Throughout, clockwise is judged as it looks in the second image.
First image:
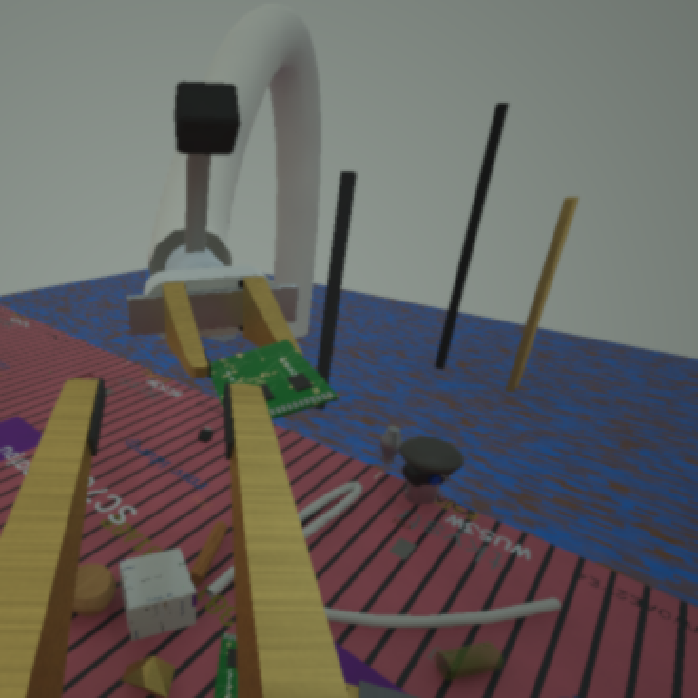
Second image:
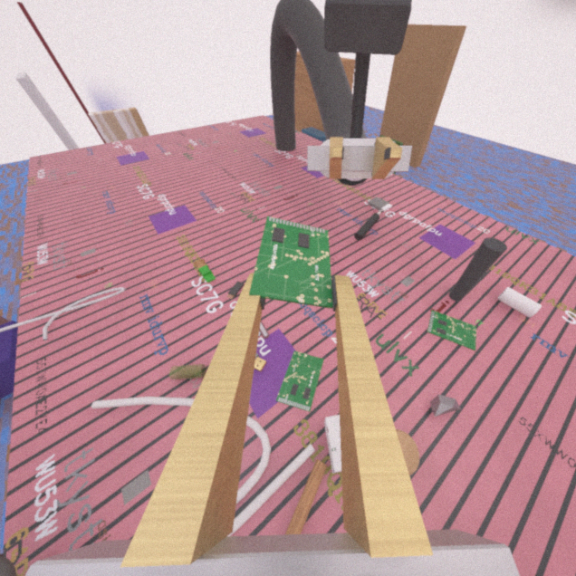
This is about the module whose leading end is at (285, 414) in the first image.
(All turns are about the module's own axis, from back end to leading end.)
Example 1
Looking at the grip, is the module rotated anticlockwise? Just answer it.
no
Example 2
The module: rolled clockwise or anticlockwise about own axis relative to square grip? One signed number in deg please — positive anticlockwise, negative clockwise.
-12
